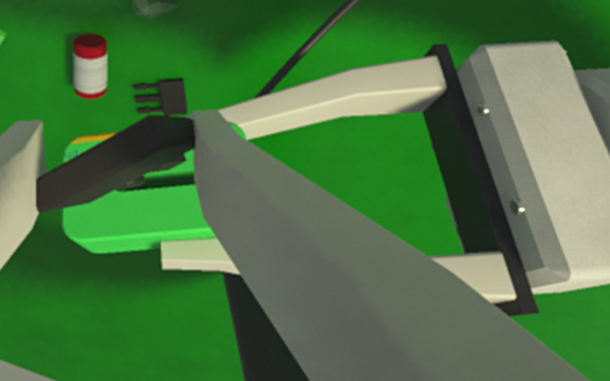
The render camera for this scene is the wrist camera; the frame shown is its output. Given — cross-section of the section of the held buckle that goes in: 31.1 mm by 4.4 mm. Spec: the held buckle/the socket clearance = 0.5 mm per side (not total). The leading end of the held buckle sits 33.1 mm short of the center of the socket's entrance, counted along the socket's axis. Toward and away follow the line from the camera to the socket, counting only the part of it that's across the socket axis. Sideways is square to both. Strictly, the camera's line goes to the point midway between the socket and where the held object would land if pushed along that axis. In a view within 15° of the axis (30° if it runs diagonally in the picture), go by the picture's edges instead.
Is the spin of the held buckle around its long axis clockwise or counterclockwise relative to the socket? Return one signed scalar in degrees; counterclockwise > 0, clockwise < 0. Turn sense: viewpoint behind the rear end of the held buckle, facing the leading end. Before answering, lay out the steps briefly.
Across its leading end, its midline runs from [171, 151] to [178, 165]
Matched to the socket, that would run from [174, 150] to [176, 166]
So it's rolled about 17° counterclockwise
Final answer: 17
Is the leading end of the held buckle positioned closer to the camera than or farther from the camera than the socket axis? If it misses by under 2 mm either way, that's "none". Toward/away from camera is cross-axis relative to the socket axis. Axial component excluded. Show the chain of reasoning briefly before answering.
Leading end at [175, 158], socket at [164, 179]
Gap along the axis ≈ 33.1 mm
Pushed straight in, it lands at [186, 188]
Its miss has a component of 16.8 px closer to the camera
Scale that way ≈ 2.97 px/mm
Offset = 16.8 / 2.97 = 5.7 mm
Final answer: Closer
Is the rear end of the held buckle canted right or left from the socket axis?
Left
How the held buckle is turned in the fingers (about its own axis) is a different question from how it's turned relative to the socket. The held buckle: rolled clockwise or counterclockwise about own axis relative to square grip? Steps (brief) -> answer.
Across its leading end, its midline runs from [171, 151] to [178, 165]
Square in the fingers, that would run from [174, 150] to [175, 166]
So it's rolled about 22° counterclockwise
Final answer: Counterclockwise
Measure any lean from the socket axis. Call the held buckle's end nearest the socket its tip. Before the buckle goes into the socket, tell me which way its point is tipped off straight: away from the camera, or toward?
Away
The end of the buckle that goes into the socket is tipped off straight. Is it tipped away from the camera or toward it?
away
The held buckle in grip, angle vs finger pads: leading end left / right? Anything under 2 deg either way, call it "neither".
Right
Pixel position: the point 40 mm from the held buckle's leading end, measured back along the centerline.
[102, 164]
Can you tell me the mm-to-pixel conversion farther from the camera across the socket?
2.9
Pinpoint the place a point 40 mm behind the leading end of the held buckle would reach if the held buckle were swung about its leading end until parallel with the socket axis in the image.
[155, 101]
